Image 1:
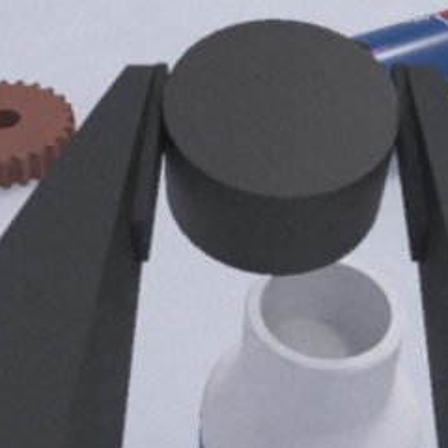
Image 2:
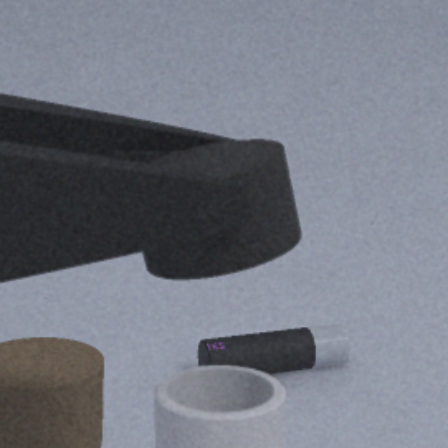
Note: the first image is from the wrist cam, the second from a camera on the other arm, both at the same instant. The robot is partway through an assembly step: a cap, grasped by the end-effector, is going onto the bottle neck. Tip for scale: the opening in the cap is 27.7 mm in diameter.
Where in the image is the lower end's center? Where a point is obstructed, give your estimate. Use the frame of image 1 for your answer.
(273, 184)
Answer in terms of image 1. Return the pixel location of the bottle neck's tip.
(325, 307)
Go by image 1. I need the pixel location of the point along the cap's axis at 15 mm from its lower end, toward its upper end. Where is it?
(280, 116)
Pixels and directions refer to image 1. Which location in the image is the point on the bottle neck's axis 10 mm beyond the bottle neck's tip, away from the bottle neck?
(332, 262)
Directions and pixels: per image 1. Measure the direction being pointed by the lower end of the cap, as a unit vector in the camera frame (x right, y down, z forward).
[-0.07, 0.67, 0.74]
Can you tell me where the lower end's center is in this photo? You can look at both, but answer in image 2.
(224, 251)
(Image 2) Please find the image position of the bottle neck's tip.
(220, 389)
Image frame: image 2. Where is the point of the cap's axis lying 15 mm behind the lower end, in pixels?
(207, 178)
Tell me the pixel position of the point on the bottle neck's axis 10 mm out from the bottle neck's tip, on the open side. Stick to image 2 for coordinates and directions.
(220, 342)
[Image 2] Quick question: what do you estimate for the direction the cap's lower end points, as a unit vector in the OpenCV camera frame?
[0.19, 0.91, 0.37]
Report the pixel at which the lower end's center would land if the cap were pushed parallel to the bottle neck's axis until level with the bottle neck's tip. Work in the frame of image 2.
(223, 369)
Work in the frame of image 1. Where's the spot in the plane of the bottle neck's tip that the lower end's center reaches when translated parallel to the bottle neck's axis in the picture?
(262, 306)
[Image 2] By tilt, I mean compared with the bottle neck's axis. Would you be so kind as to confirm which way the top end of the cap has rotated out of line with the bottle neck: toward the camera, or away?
Away
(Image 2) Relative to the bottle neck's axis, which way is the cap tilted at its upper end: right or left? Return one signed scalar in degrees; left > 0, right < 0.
13
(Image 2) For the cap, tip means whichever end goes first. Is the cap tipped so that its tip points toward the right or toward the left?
Its tip points toward the right.
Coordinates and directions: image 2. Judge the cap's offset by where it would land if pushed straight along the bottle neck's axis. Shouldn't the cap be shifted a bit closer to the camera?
Yes
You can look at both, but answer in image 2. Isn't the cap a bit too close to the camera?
No
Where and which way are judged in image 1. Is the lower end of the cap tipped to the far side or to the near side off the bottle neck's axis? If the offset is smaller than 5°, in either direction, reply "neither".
far side
